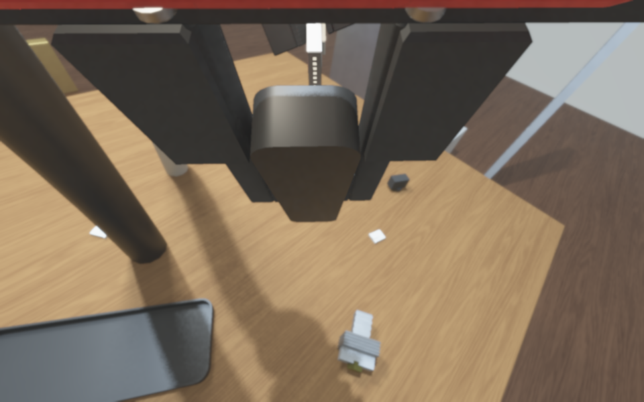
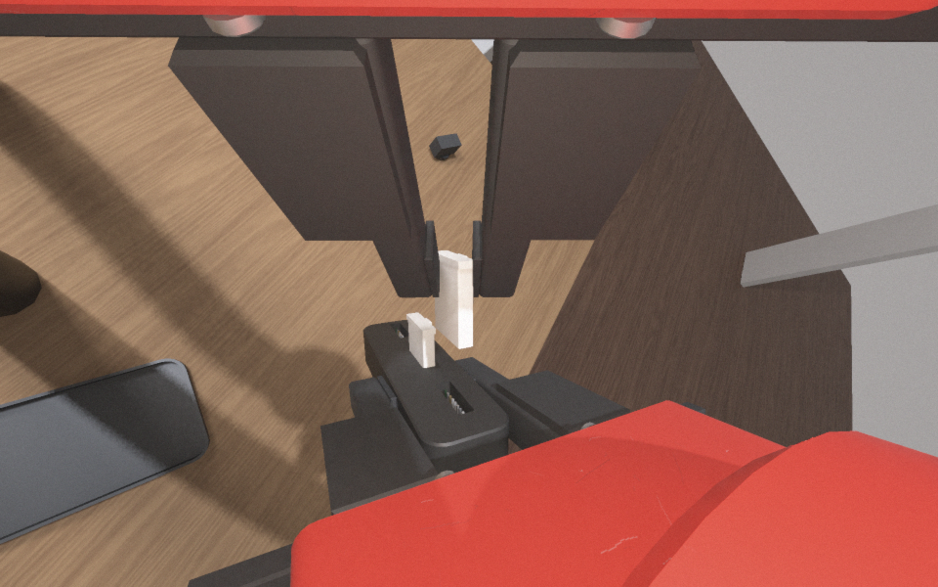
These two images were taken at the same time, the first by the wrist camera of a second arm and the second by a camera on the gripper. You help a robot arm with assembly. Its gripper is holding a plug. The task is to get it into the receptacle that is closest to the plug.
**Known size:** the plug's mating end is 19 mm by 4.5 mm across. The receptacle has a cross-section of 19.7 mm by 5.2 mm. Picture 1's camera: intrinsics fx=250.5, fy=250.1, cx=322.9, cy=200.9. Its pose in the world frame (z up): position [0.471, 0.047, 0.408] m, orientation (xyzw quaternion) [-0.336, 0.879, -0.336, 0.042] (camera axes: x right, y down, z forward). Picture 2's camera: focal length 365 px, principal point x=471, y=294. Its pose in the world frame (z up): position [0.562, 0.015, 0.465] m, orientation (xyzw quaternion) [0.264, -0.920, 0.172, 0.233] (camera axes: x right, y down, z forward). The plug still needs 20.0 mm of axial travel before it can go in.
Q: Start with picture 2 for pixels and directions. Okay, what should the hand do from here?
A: It's lined up and straight, so push it straight in.
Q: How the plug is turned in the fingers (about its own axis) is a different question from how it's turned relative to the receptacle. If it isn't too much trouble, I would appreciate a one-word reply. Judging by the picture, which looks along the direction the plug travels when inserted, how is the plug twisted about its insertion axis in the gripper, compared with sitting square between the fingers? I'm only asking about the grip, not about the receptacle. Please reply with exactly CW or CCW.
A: CCW
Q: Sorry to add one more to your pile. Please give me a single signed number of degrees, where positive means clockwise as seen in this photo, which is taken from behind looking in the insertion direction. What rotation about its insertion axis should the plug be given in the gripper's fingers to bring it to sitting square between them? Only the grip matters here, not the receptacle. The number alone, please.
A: 25
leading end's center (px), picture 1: x=314, y=75
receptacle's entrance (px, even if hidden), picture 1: x=315, y=129
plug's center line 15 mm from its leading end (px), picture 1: x=314, y=39
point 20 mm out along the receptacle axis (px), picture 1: x=314, y=75
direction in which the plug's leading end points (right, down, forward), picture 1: [0.02, 0.97, -0.25]
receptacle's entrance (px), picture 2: x=453, y=396
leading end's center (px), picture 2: x=452, y=336
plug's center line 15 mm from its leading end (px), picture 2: x=452, y=288
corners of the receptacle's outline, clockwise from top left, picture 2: x=435, y=384, x=449, y=380, x=474, y=410, x=458, y=414
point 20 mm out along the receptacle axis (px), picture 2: x=452, y=337
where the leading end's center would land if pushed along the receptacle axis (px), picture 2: x=453, y=396
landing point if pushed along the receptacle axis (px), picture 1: x=315, y=129
